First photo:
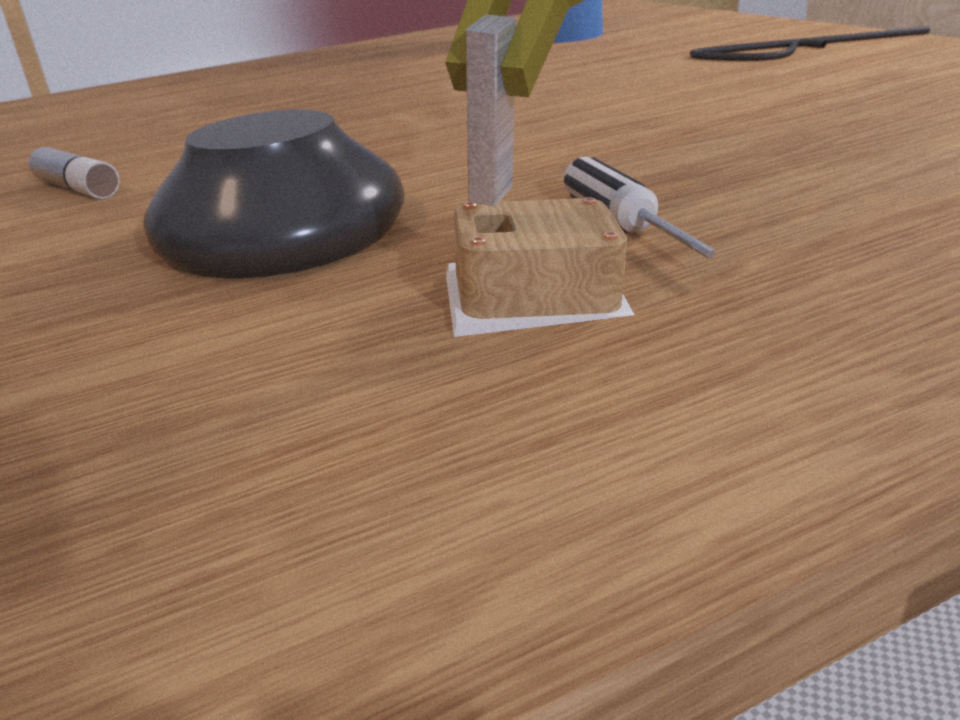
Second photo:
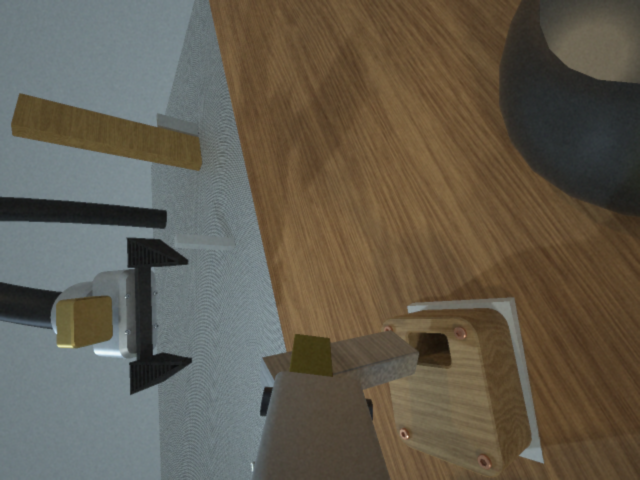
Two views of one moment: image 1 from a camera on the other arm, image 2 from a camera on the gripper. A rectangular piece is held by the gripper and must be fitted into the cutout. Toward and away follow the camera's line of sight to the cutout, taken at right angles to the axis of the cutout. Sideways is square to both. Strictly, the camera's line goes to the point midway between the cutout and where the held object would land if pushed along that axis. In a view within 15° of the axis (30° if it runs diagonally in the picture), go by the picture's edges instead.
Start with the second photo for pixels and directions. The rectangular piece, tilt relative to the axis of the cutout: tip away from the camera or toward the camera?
Toward

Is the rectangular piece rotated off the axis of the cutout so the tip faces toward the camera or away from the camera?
Toward

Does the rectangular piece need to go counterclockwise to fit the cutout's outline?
Yes

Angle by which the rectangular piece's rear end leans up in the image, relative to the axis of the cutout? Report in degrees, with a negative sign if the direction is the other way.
3

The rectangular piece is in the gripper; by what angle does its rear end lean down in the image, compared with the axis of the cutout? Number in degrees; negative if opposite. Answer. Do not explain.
-3

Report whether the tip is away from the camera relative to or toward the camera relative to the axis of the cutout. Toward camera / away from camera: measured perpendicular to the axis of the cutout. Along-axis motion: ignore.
Away

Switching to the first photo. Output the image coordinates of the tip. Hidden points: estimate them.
(490, 193)

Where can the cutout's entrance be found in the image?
(493, 221)

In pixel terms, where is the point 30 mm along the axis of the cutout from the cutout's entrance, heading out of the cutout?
(492, 129)

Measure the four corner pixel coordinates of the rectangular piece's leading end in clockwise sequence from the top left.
(485, 180), (513, 185), (495, 206), (467, 201)

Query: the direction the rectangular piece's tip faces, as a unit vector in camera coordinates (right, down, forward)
[0.00, 0.79, 0.62]

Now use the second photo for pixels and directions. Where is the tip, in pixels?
(401, 351)

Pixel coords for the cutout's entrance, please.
(427, 348)

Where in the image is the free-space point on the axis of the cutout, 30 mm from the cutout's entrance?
(372, 368)

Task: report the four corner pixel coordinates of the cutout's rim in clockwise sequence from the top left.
(406, 332), (445, 333), (451, 367), (410, 362)

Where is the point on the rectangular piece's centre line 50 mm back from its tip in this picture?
(274, 384)

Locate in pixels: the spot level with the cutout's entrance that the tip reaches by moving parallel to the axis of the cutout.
(419, 345)

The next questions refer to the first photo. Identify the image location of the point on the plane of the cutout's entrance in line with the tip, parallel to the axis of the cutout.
(490, 225)
